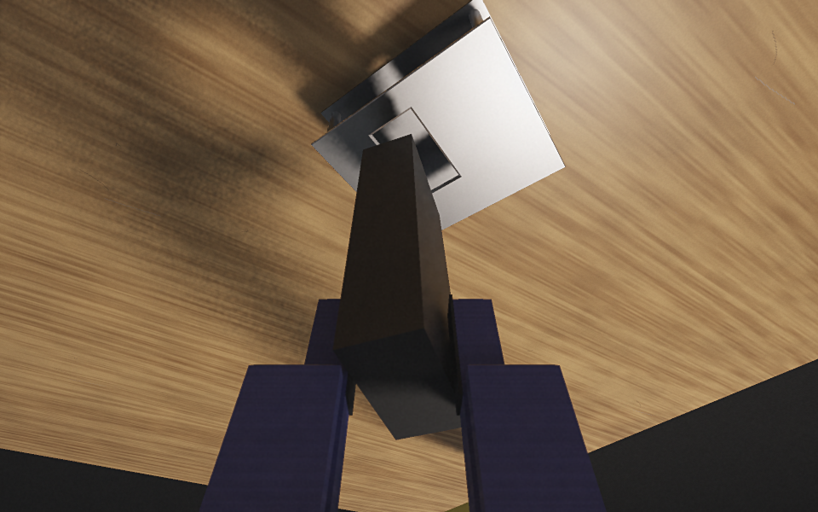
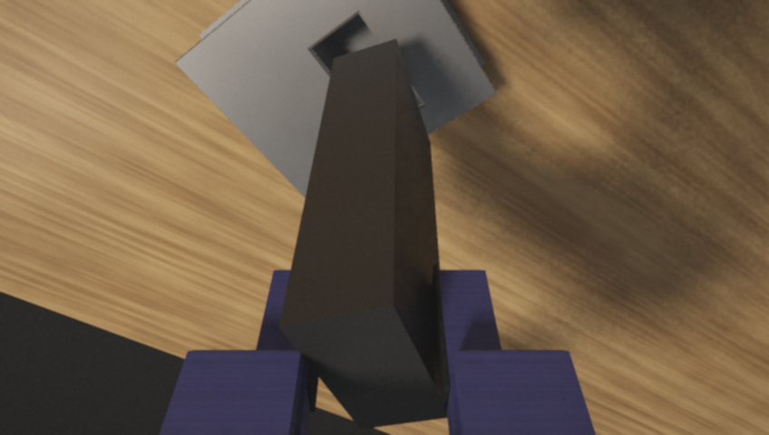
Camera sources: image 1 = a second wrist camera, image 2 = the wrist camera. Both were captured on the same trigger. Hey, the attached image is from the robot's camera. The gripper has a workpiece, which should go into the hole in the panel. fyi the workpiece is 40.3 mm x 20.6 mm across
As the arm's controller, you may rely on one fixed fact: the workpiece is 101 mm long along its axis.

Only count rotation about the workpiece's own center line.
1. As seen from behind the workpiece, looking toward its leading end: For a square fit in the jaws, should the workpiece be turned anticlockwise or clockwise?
Clockwise

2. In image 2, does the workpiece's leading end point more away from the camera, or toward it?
Away

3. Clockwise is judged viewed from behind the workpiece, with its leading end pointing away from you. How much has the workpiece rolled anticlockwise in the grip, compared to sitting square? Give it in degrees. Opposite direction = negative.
18

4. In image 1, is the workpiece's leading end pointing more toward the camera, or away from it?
Away

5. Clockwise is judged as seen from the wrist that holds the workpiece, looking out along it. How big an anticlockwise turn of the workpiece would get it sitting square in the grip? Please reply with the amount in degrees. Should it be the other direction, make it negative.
-18

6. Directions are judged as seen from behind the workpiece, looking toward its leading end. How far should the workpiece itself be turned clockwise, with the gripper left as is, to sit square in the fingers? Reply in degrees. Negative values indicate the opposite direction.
18
